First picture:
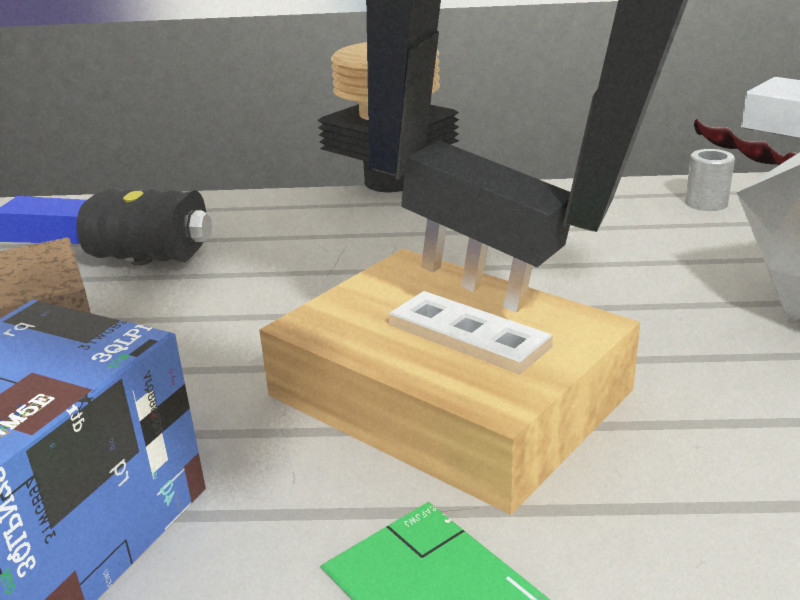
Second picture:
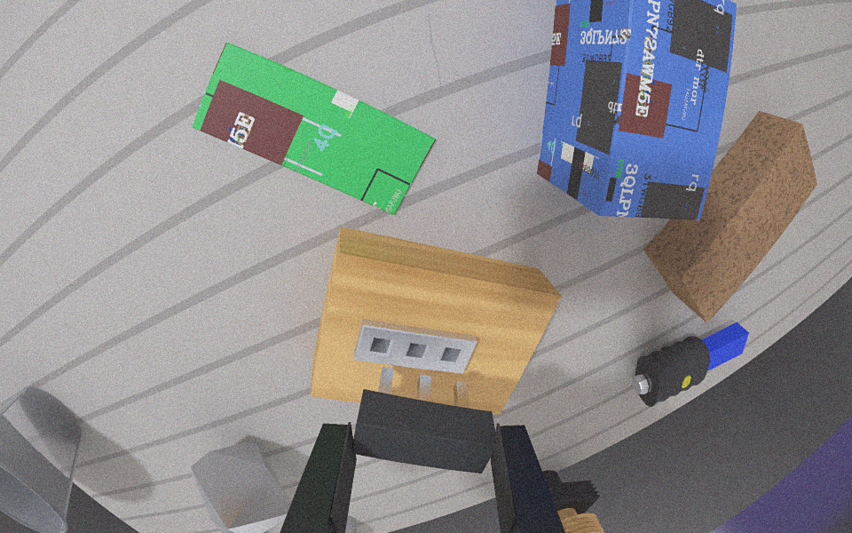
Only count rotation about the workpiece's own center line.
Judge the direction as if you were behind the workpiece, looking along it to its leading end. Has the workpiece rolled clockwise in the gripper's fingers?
yes

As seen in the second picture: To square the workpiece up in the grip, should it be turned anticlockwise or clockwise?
anticlockwise
